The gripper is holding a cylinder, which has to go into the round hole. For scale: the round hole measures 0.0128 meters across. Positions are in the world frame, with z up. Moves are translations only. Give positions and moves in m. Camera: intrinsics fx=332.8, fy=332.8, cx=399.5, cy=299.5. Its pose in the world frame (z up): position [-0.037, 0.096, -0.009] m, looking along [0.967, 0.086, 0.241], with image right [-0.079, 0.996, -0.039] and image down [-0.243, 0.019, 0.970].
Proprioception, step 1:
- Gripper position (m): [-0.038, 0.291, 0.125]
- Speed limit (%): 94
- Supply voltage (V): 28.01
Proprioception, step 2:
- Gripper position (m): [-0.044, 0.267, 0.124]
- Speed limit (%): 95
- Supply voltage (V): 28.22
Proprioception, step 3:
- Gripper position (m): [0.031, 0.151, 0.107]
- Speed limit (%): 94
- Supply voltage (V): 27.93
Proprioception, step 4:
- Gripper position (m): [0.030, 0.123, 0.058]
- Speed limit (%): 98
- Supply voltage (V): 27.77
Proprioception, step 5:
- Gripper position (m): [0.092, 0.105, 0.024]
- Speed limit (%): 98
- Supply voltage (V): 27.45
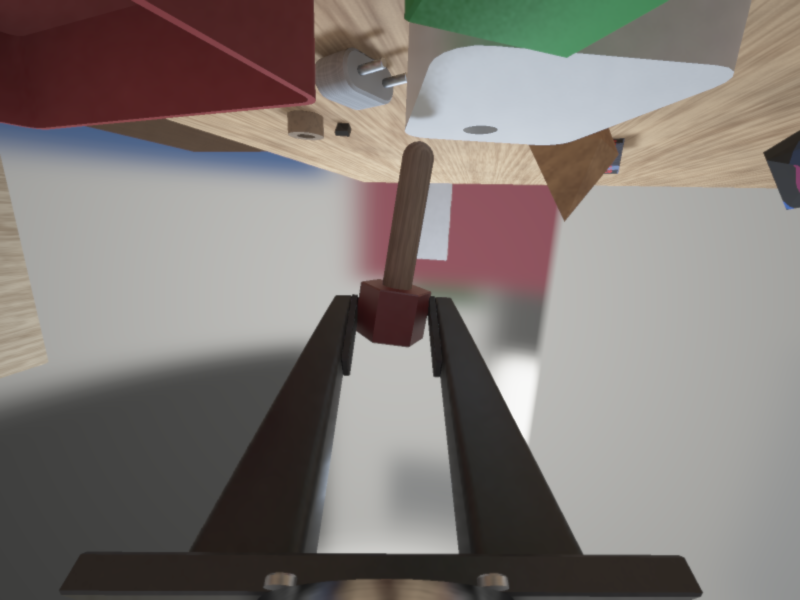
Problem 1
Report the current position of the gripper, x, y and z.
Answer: [0.092, 0.105, 0.024]

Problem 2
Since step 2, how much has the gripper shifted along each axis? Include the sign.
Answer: [0.136, -0.162, -0.100]
